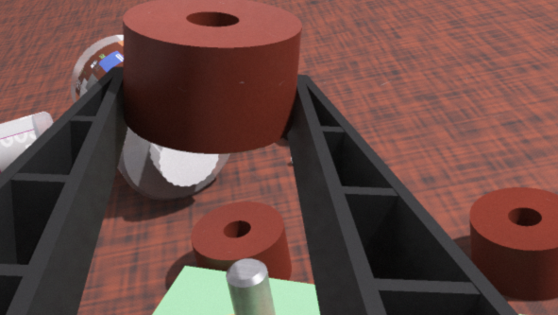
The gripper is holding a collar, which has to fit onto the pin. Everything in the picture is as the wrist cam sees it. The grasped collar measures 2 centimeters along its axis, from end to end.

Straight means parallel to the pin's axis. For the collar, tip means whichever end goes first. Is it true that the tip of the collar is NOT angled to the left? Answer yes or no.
no
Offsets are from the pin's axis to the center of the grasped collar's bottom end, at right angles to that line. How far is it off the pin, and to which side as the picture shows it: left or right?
1 mm to the left
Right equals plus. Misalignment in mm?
-1 mm
